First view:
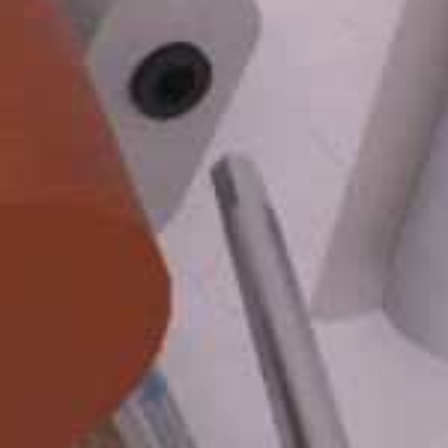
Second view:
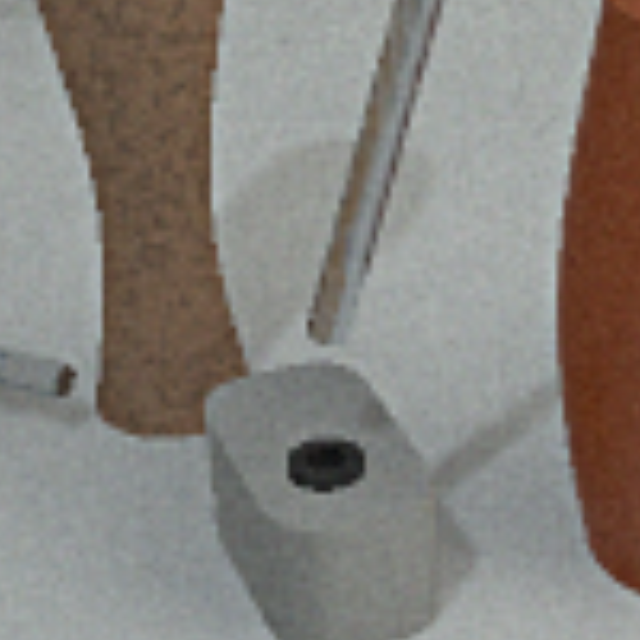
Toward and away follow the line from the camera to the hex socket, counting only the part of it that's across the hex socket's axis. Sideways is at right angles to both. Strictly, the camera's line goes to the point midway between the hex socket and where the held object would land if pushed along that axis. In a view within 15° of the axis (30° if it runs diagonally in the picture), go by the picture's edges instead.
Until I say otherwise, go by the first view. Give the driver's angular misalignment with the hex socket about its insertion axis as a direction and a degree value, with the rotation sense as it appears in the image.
anticlockwise 16 deg
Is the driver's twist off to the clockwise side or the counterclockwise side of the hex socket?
counterclockwise
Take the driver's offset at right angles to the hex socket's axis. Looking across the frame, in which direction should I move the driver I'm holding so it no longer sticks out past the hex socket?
To the right.
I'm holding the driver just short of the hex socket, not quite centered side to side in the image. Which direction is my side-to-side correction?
Rightward.
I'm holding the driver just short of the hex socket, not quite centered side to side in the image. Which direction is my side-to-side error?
Leftward.
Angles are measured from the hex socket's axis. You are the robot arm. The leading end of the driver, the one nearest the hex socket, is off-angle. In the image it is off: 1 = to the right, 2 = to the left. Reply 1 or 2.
1
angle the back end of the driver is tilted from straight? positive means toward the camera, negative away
+15°
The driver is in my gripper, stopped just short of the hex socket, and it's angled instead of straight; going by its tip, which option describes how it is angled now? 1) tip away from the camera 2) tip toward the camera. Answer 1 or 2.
1
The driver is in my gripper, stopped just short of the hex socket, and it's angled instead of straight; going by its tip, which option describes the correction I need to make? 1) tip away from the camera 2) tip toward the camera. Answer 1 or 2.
2
